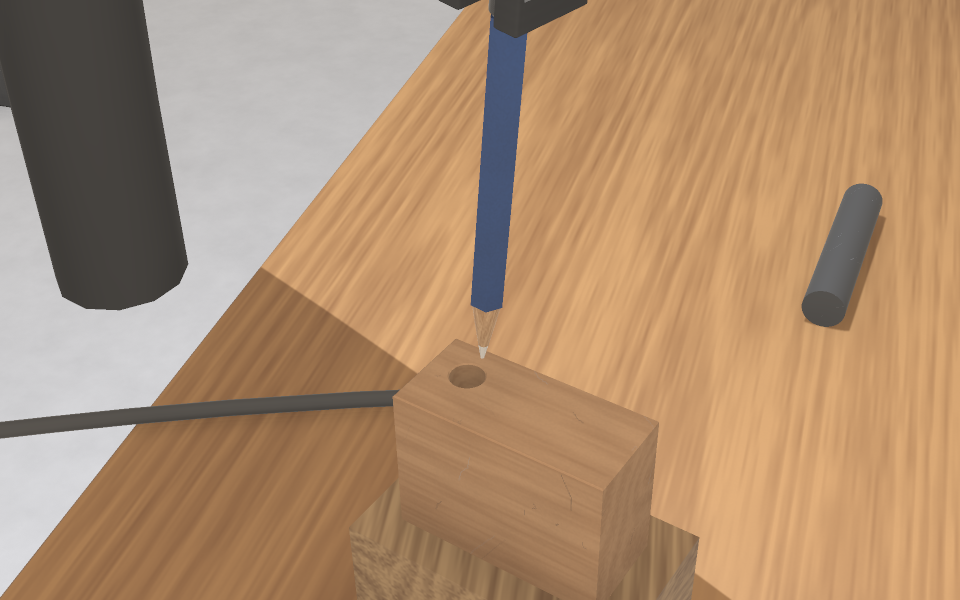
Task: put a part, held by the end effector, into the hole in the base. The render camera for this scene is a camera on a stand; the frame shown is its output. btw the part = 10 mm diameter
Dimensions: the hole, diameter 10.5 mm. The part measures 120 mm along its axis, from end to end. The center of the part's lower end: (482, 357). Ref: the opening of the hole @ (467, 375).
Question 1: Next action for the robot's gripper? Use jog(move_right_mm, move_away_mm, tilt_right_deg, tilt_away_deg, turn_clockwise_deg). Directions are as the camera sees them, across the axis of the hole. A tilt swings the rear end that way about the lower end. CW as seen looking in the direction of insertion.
jog(-4.4, -4.3, -4, 4, 0)
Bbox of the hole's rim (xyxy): [449, 363, 485, 387]
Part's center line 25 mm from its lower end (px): (487, 290)
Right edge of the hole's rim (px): (485, 375)
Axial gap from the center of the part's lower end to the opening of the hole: 3.0 mm
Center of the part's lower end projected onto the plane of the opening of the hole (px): (482, 365)
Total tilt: 6°
